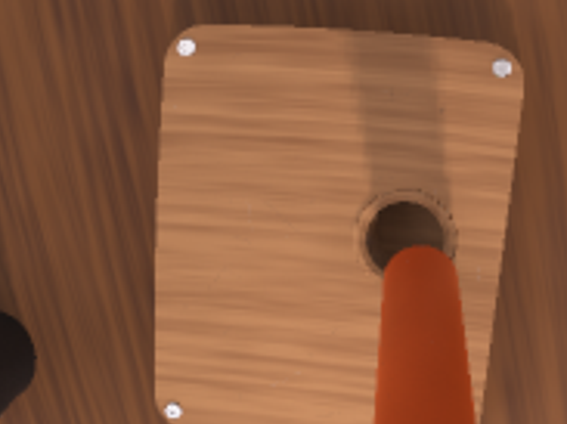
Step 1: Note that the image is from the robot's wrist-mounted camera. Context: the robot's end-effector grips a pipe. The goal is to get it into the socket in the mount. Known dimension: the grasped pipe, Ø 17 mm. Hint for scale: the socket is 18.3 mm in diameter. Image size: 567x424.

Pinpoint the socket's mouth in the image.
(404, 240)
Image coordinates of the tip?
(420, 280)
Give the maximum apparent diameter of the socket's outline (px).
79
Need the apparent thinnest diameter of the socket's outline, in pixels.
76
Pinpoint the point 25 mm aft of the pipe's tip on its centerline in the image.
(421, 323)
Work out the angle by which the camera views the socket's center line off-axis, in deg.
11
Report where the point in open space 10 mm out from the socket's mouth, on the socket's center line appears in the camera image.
(399, 247)
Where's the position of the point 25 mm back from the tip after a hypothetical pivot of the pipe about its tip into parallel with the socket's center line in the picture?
(409, 303)
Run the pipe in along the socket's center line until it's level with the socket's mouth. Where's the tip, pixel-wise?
(422, 277)
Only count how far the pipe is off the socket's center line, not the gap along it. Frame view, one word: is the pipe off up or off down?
down
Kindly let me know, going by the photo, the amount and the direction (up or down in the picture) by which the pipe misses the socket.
Down, 8.7 mm
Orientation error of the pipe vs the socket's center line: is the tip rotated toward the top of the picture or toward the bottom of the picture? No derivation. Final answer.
Up
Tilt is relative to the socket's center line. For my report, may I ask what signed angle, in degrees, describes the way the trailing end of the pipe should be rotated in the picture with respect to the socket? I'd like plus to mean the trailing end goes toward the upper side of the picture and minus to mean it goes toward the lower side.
+10°
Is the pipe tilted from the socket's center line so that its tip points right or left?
Left
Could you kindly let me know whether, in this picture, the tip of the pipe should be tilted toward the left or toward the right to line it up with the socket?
The tip should be tilted toward the right.
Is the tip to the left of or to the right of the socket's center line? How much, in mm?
4.0 mm right
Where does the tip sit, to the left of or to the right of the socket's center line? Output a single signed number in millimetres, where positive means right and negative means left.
+4.0
